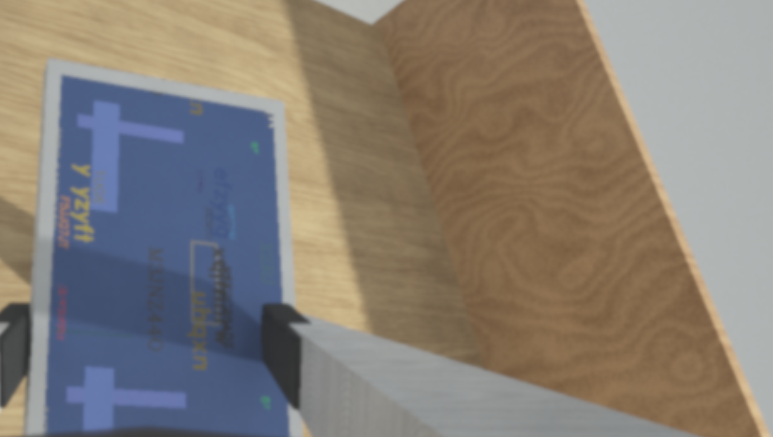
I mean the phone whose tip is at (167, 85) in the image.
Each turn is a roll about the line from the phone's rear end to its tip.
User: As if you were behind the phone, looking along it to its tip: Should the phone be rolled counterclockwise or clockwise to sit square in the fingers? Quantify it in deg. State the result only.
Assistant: Counterclockwise, 18°
